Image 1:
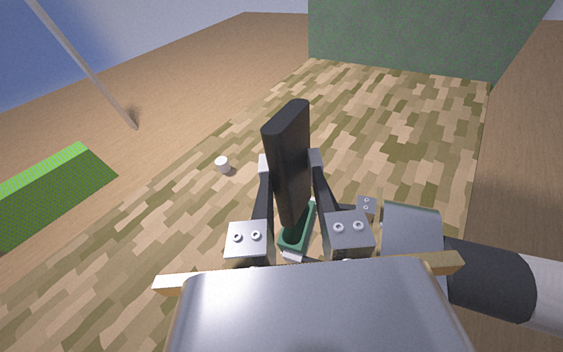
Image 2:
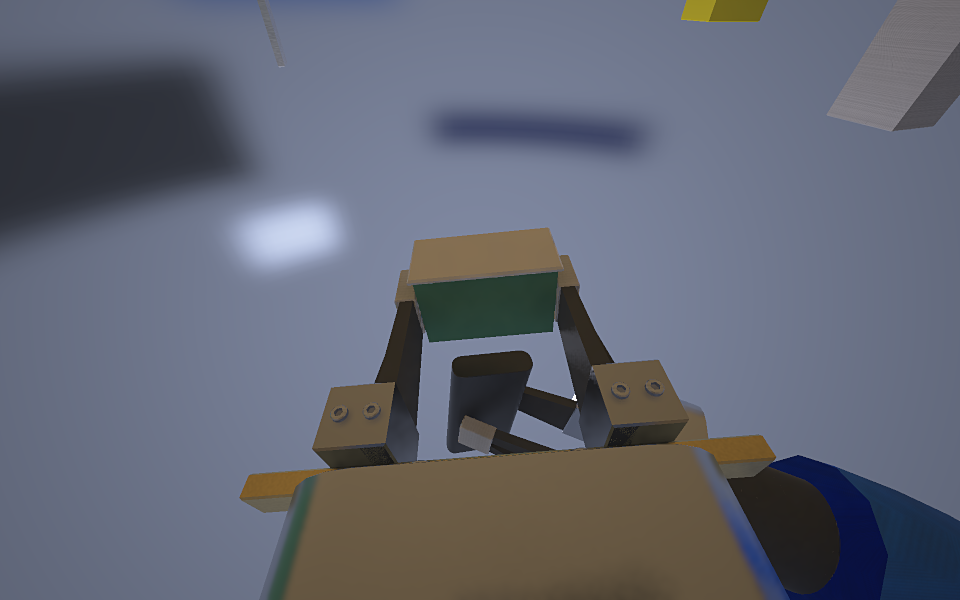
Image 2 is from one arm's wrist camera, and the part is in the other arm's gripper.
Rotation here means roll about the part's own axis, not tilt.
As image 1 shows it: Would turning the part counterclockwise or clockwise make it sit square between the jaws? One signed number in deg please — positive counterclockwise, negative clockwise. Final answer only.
32
